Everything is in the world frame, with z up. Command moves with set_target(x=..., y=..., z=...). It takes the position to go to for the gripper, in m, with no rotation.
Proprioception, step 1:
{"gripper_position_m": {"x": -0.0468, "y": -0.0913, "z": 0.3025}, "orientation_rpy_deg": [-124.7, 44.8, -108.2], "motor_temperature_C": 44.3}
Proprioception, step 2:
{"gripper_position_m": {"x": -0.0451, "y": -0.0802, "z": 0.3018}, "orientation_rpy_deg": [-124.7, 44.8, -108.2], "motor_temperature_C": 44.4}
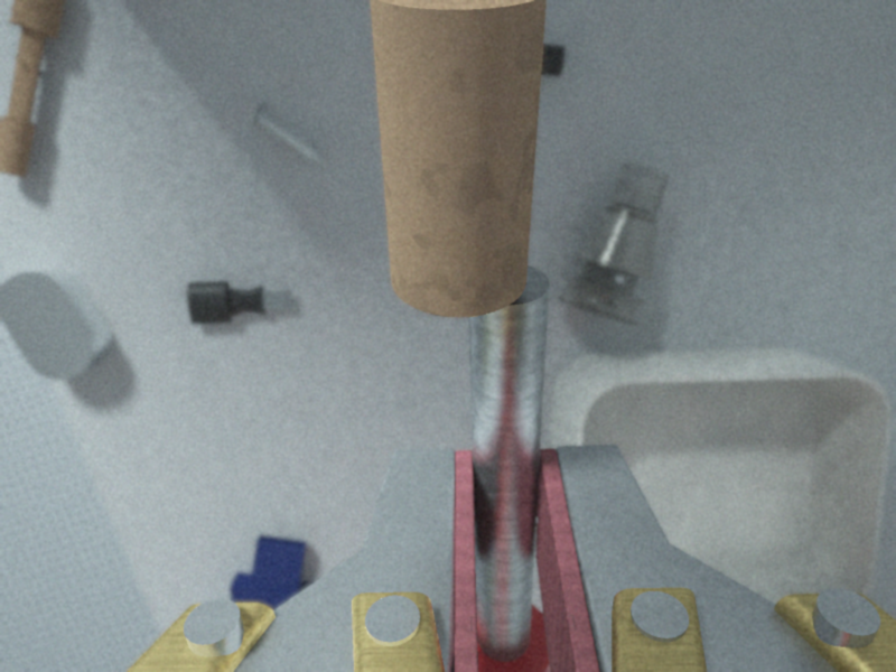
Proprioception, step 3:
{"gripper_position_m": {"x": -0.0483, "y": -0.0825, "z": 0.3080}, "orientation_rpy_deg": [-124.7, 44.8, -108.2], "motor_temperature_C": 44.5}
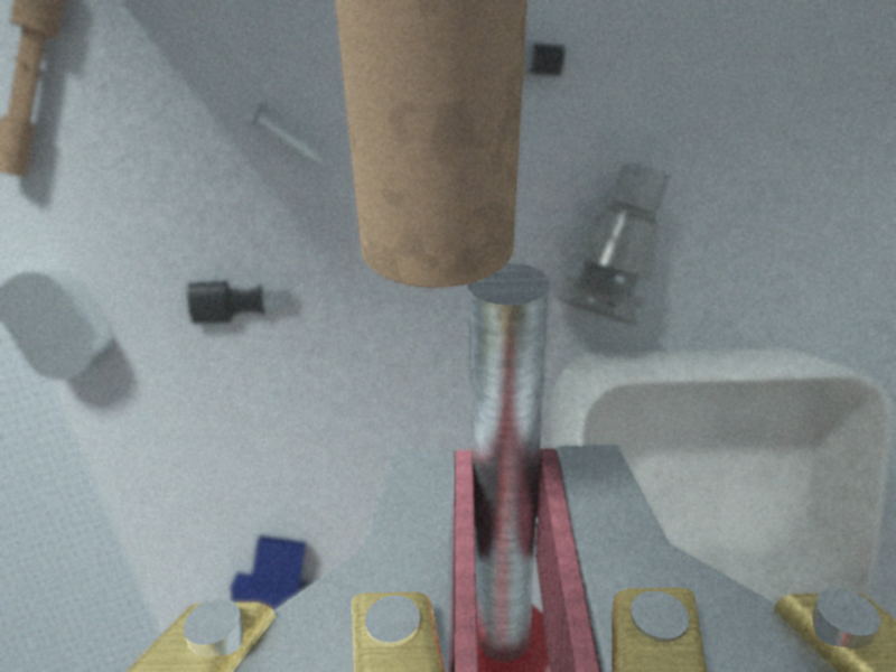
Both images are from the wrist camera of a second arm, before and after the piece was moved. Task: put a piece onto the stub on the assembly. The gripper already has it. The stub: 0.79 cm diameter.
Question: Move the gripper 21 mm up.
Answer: set_target(x=-0.0483, y=-0.0825, z=0.3290)

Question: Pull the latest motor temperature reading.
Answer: 44.5 C
